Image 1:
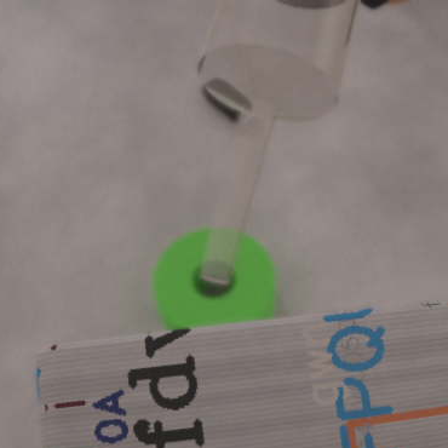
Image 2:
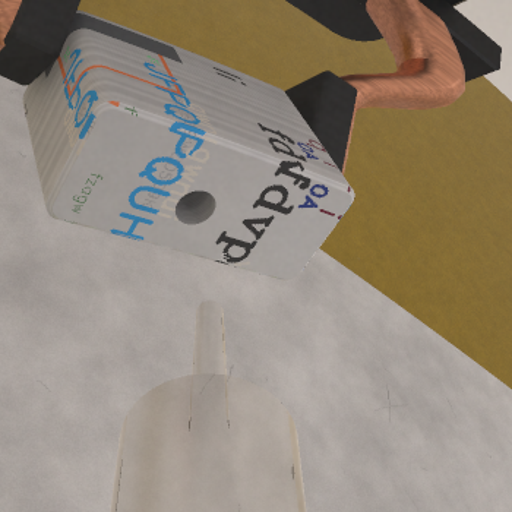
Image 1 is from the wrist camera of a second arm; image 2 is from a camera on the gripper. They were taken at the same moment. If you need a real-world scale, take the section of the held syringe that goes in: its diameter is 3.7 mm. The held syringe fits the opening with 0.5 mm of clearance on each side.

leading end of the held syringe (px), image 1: (215, 279)
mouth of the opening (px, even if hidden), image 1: (265, 342)
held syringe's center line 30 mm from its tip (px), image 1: (281, 35)
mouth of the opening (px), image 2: (195, 207)
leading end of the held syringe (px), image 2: (209, 312)
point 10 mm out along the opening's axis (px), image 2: (220, 264)
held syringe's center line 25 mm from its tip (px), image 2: (208, 462)
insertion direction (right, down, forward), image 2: [-0.29, -0.75, 0.59]
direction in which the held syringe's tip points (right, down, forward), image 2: [-0.02, -0.62, 0.78]
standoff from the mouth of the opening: 8.6 mm
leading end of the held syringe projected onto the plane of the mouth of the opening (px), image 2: (189, 263)
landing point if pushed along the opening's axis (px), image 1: (225, 363)

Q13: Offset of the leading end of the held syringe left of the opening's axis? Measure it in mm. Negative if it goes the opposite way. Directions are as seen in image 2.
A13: 3.1

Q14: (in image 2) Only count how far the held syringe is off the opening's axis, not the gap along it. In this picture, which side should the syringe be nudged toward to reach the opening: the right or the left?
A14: It should be nudged toward the right.

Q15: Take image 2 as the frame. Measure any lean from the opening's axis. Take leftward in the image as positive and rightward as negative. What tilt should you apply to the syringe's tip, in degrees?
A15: 11°

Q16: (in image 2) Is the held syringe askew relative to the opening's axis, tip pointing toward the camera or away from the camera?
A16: away

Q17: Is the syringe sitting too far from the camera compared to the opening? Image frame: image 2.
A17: Yes

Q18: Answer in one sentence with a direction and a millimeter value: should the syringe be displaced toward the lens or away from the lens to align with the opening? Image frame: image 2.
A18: It should be displaced 7.5 mm toward the lens.
